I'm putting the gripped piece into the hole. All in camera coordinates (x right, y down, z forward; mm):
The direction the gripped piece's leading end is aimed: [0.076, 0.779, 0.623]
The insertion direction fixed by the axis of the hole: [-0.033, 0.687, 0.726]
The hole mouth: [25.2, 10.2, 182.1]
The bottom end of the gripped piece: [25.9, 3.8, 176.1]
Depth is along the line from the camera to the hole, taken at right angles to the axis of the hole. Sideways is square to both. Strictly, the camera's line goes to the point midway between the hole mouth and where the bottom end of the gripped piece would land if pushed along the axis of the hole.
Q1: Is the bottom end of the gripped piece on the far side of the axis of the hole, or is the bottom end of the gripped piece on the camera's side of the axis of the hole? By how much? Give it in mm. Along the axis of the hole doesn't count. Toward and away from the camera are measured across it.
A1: 0.6 mm to the far side
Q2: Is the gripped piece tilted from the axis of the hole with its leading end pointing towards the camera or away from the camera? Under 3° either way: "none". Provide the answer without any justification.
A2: towards
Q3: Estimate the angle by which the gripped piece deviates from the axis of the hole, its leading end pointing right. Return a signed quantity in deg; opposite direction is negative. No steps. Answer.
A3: 8
